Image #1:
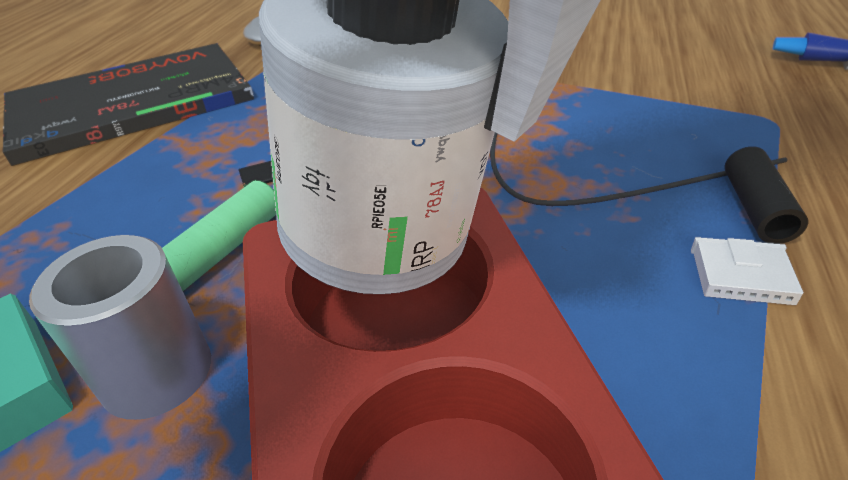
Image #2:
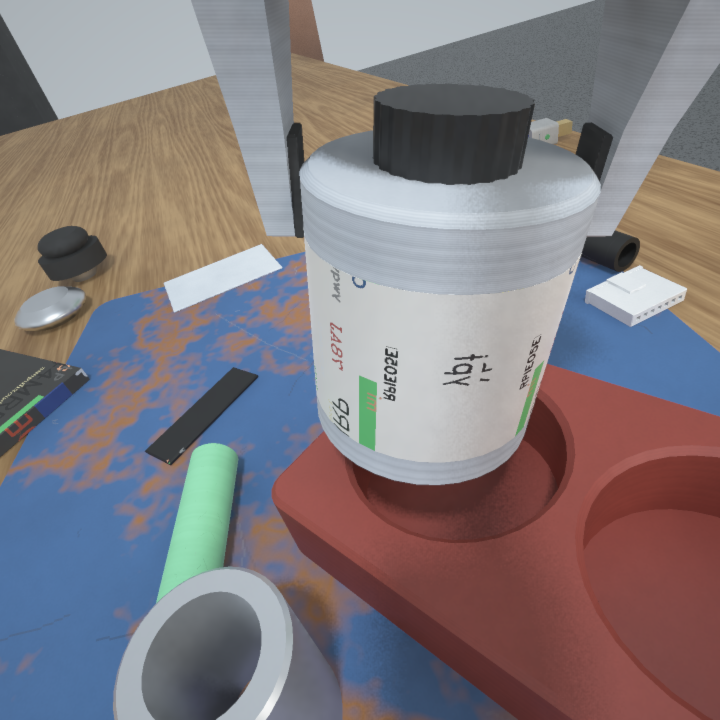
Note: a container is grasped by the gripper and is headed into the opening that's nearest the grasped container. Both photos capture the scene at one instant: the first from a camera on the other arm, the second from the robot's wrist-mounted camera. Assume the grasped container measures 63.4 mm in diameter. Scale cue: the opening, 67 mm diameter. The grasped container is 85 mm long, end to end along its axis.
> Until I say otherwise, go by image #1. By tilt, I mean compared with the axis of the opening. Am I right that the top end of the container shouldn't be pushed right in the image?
Yes
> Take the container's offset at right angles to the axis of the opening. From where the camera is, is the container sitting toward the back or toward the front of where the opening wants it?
back
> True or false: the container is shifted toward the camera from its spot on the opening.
False
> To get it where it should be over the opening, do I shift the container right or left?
right
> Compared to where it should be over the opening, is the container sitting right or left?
left
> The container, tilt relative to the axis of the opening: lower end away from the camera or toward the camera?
Away
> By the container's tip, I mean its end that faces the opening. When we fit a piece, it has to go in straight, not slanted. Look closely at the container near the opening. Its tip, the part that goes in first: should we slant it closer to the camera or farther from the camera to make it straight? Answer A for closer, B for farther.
A
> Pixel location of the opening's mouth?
(389, 267)
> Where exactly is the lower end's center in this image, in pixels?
(373, 223)
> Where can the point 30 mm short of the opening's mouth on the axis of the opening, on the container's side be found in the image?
(380, 197)
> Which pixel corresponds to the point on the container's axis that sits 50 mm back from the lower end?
(384, 94)
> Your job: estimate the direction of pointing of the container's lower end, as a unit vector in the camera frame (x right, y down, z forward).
[-0.13, 0.69, 0.71]
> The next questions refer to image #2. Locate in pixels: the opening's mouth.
(453, 438)
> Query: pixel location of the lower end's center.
(419, 404)
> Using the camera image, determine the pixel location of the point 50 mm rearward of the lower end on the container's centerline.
(435, 257)
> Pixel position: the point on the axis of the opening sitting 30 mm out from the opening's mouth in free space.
(446, 368)
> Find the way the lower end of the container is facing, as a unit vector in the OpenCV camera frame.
[0.00, 0.78, 0.63]
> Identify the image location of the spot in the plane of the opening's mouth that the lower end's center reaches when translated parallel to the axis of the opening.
(423, 430)
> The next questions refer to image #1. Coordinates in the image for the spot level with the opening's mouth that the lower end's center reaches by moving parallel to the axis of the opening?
(377, 251)
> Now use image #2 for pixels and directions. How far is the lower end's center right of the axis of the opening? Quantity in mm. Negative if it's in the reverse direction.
-9.0
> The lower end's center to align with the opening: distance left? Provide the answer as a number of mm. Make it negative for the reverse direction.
-9.0
